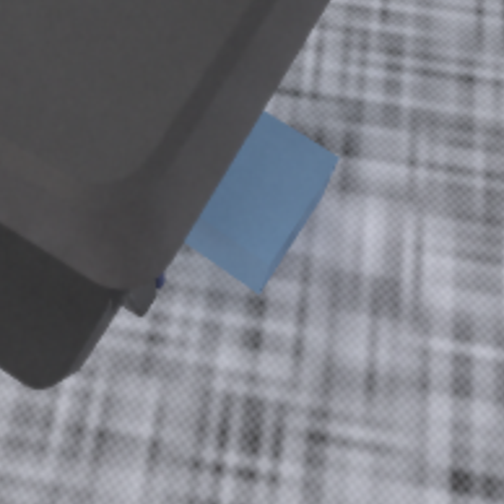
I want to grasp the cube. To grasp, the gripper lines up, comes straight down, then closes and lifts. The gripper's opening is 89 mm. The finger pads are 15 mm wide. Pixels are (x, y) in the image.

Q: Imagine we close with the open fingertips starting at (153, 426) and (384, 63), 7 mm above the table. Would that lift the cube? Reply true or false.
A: true
